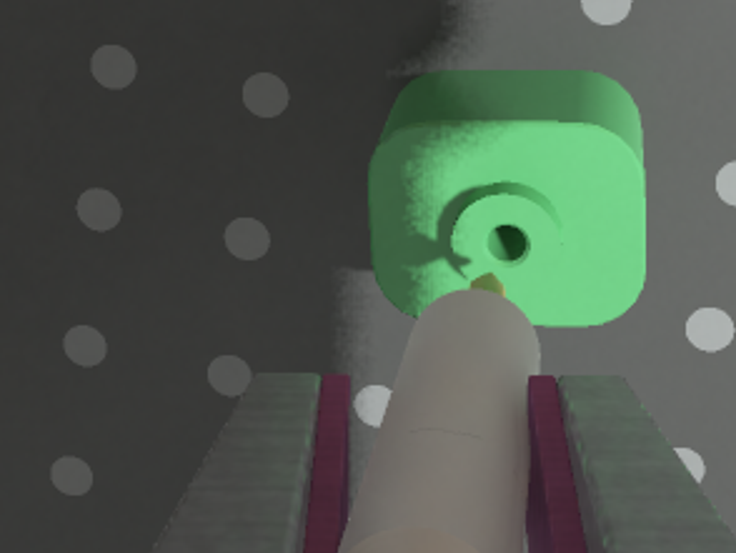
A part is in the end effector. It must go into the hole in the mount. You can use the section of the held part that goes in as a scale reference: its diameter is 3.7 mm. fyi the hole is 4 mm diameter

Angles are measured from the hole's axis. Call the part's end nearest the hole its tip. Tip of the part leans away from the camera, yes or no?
Yes
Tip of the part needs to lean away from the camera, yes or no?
No
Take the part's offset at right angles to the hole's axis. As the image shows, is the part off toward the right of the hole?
No
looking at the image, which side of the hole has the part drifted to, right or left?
left
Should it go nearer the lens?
Yes
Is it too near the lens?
No
